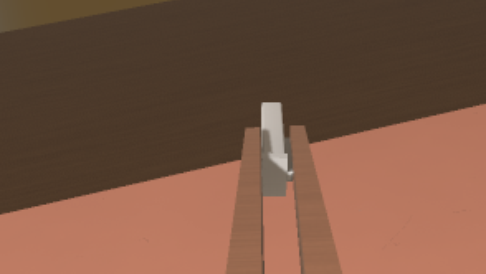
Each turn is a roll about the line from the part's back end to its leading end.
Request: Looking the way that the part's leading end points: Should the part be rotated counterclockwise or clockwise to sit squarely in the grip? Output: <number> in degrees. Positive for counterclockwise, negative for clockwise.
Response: 4
